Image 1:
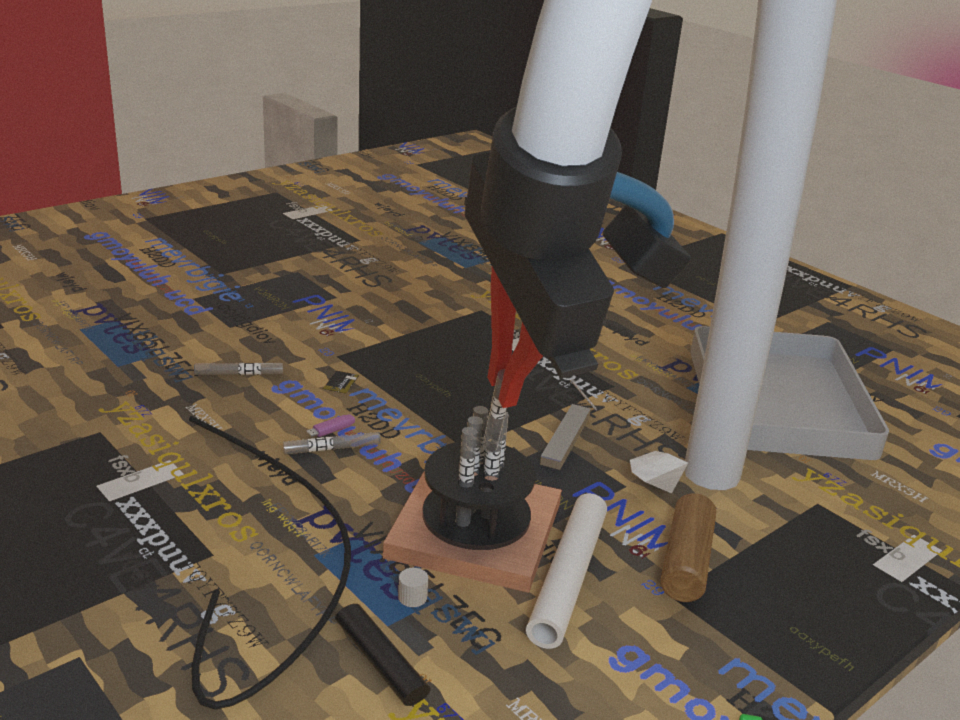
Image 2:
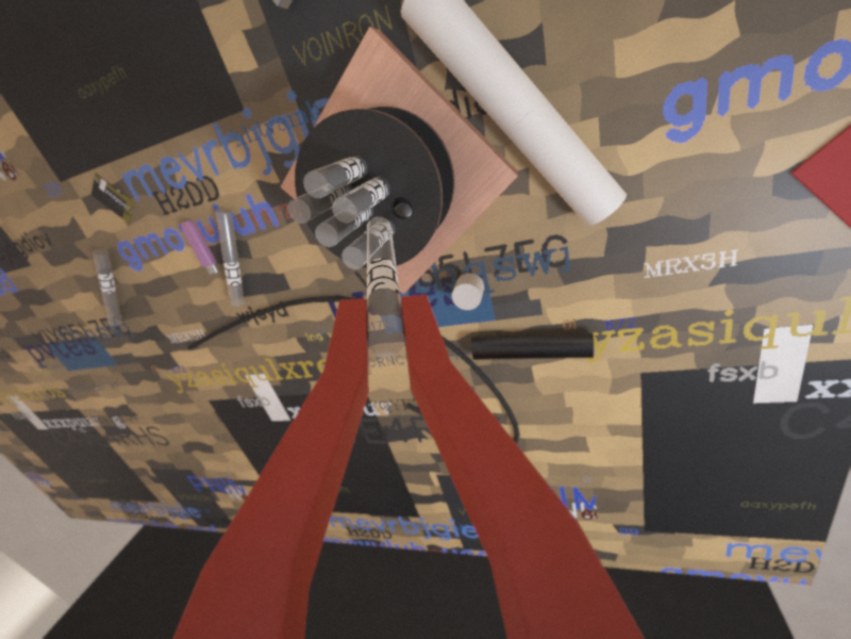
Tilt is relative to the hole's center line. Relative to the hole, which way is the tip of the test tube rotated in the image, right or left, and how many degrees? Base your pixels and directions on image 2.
Left, 20.7 degrees

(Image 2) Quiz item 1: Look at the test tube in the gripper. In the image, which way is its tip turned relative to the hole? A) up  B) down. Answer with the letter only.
A

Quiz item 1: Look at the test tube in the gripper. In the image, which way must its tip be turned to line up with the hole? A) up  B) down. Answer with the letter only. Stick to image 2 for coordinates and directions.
B
